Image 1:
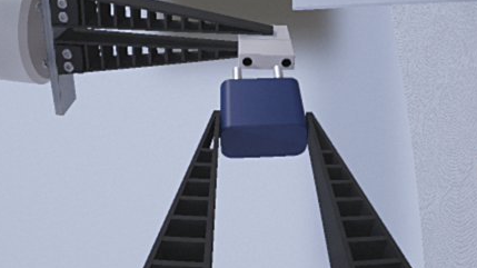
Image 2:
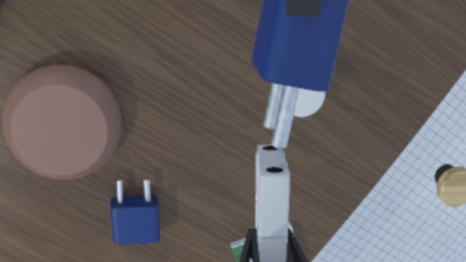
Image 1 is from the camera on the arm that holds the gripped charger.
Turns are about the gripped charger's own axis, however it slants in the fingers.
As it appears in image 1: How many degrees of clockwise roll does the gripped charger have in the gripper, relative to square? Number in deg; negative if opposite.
-2.9

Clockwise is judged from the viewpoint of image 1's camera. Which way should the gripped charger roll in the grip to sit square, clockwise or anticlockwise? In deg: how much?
Clockwise, 2.9°
